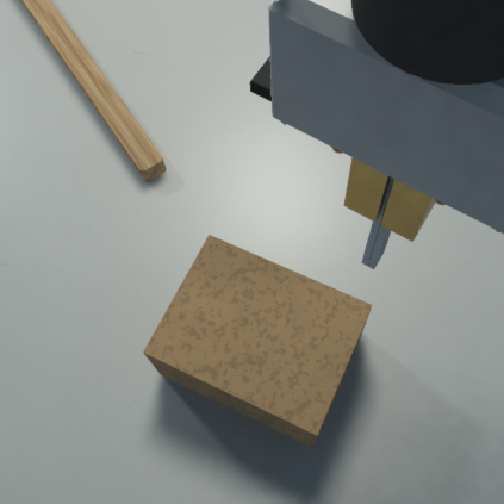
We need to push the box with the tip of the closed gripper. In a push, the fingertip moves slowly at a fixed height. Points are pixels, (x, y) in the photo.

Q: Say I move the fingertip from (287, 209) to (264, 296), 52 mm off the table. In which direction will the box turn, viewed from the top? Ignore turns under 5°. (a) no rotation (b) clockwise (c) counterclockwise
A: a

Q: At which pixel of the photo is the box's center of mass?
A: (261, 341)
